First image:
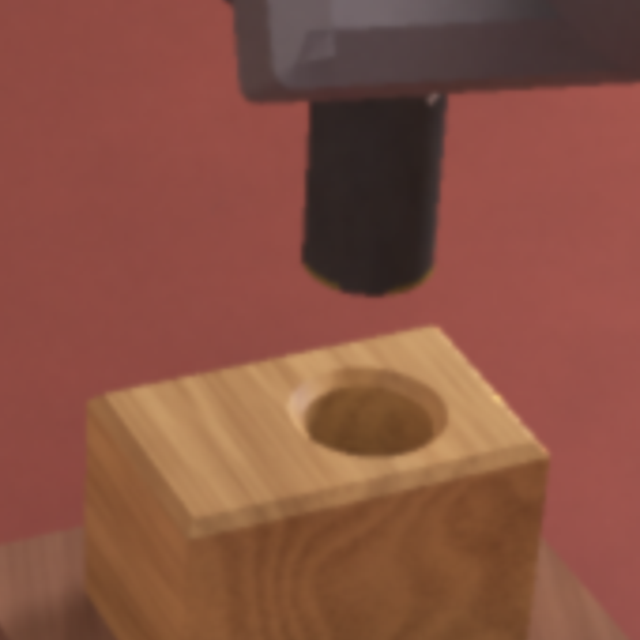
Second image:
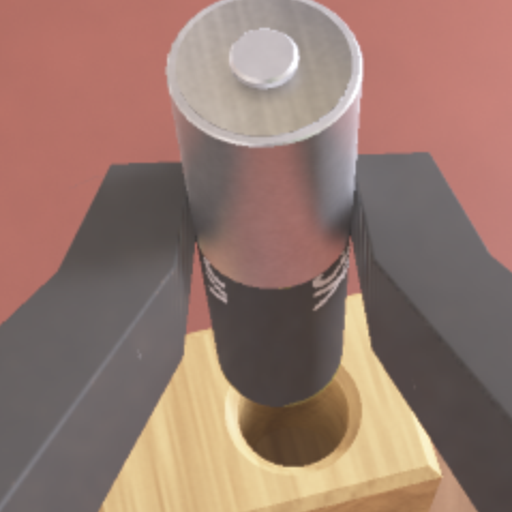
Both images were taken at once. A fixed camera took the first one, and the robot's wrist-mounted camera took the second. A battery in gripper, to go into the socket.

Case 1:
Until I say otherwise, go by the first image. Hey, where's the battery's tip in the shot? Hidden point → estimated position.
(367, 262)
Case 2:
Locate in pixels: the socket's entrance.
(368, 411)
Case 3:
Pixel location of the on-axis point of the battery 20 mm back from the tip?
(376, 134)
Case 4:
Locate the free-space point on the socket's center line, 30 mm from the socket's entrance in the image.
(383, 229)
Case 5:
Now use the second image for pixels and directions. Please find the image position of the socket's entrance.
(293, 409)
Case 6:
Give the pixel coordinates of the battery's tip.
(279, 349)
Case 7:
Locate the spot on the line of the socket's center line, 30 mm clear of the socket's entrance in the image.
(292, 332)
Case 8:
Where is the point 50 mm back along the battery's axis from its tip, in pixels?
(269, 154)
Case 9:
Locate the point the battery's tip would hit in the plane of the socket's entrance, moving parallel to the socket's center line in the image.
(281, 410)
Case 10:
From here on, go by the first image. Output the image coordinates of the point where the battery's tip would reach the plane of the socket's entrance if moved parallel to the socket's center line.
(356, 413)
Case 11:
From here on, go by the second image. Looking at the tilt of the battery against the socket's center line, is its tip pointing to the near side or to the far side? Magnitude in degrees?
0°
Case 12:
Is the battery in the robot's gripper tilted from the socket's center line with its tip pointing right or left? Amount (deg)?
Right, 1°
